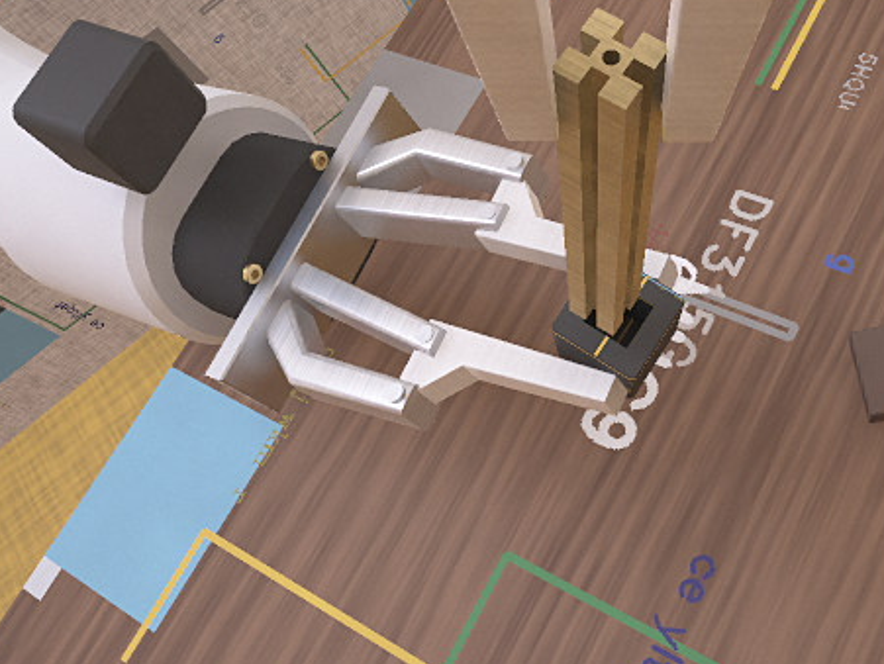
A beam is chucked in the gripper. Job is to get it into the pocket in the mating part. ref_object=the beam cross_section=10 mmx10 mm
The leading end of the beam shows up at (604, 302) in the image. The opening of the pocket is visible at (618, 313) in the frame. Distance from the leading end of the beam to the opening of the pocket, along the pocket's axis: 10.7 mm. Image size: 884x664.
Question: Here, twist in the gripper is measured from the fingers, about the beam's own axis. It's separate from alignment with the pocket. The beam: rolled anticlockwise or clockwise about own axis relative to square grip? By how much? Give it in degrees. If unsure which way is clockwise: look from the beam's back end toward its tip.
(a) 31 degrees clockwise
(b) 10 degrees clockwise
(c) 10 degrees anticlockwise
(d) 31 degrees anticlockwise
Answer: a

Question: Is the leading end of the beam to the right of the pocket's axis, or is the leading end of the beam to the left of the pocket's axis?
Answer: Left

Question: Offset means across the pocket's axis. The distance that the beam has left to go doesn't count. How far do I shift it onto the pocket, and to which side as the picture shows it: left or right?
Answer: 2.8 mm to the right

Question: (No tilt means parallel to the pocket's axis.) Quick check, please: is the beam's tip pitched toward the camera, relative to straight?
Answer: Yes

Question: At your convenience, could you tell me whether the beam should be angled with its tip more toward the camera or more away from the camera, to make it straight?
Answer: Away
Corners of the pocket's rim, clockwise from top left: (610, 279), (654, 305), (626, 348), (582, 321)
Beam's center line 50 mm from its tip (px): (608, 179)
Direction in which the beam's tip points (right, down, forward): [-0.02, 0.31, 0.95]
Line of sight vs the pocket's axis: 16 degrees
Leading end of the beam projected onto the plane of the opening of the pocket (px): (604, 317)
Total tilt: 5 degrees
